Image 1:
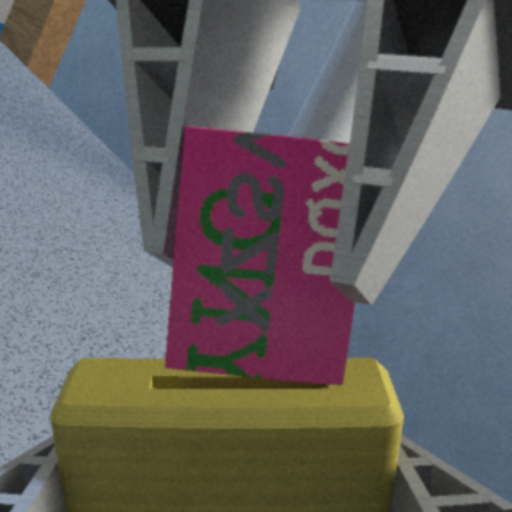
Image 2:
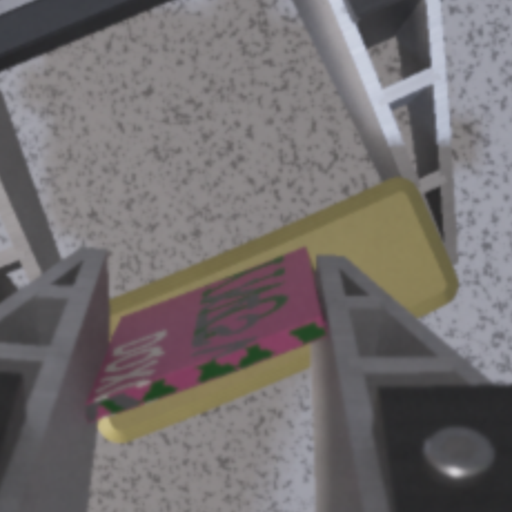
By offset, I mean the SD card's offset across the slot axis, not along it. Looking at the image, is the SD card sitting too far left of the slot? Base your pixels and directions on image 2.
Yes
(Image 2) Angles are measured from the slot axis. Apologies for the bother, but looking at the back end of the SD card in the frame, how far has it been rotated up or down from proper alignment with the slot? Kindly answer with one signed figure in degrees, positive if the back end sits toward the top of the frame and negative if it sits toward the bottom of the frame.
-12°
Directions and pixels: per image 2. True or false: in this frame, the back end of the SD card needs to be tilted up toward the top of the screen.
True
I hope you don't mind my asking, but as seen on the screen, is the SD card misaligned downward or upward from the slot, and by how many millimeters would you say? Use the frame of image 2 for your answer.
Upward, 3.6 mm
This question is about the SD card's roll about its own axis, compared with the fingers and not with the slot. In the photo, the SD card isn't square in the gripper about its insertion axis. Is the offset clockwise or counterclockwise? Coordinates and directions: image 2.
Counterclockwise
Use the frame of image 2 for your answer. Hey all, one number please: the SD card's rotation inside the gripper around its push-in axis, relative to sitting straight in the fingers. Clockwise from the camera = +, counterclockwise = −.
-24°
